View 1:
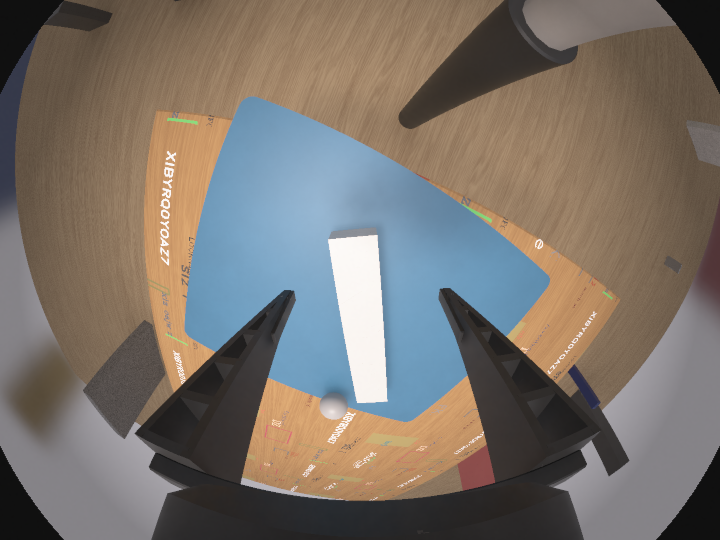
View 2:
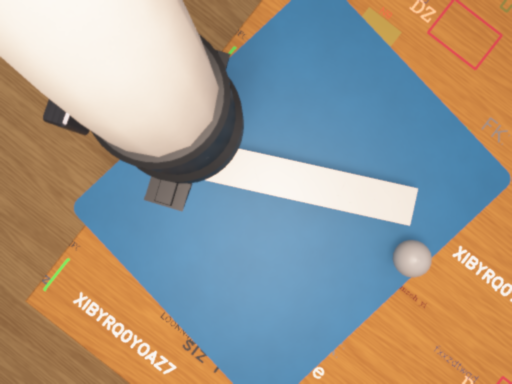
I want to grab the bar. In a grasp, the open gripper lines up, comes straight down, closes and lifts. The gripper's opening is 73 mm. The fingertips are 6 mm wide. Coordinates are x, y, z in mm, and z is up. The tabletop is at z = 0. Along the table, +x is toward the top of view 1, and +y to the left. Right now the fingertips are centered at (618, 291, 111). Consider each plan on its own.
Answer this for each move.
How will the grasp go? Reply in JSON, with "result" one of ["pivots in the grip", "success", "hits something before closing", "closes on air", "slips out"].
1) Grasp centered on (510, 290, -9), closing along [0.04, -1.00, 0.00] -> {"result": "hits something before closing"}
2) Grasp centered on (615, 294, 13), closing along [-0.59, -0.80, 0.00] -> {"result": "slips out"}
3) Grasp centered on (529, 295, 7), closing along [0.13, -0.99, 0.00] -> {"result": "success"}
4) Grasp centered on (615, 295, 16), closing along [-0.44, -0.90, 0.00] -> {"result": "slips out"}
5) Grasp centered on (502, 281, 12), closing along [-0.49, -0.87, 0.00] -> {"result": "hits something before closing"}
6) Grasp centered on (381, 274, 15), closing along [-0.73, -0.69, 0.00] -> {"result": "hits something before closing"}
